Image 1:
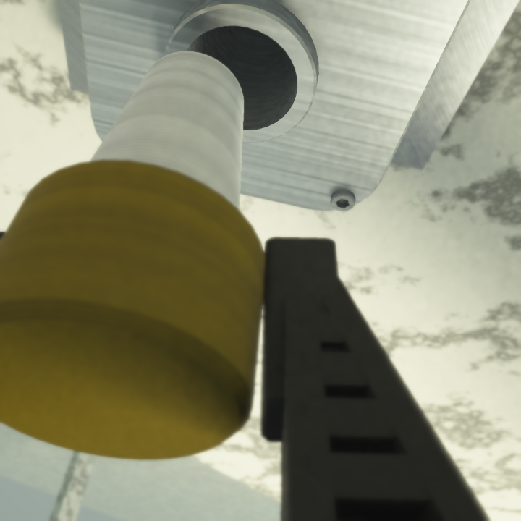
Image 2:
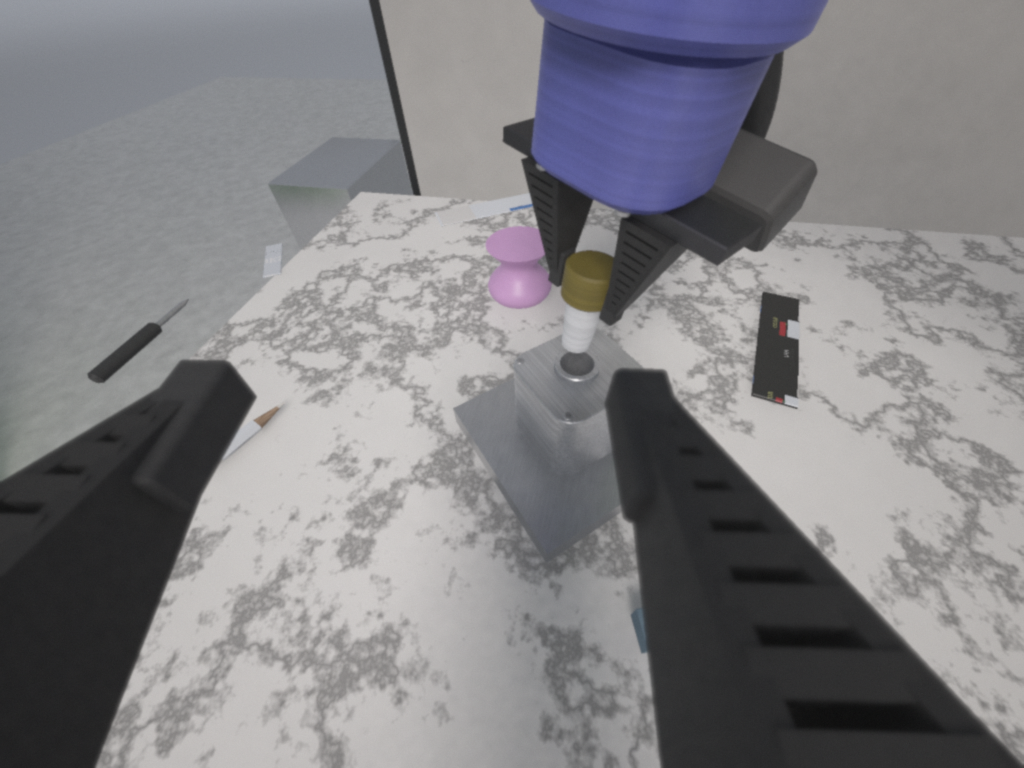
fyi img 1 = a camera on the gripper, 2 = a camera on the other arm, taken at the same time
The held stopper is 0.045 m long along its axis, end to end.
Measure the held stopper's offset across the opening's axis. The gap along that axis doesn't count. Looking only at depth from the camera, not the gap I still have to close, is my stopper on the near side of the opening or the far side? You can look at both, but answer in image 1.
It's on the near side.
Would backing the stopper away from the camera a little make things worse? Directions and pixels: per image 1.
No
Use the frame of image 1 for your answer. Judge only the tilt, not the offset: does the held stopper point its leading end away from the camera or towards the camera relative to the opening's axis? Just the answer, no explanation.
away
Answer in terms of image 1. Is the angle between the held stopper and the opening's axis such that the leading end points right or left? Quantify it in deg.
2° left
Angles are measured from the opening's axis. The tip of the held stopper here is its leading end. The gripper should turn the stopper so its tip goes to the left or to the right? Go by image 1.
So the tip goes to the right.
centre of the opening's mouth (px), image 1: (239, 82)
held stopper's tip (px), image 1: (193, 100)
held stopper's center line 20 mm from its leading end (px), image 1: (163, 195)
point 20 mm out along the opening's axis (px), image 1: (213, 172)
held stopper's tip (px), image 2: (575, 343)
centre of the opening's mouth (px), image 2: (577, 363)
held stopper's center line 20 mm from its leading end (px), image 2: (583, 312)
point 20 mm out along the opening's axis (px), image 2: (580, 334)
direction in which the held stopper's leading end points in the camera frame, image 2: [-0.06, 0.65, 0.76]
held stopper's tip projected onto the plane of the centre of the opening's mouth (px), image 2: (573, 355)
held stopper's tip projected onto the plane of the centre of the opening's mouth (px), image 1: (206, 63)
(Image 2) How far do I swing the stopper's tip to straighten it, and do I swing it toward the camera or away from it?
2°, away from the camera
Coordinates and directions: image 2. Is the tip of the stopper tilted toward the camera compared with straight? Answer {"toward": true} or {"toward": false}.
{"toward": true}
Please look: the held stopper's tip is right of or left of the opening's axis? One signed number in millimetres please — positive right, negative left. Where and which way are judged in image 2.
-2.1
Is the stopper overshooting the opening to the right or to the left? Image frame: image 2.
left
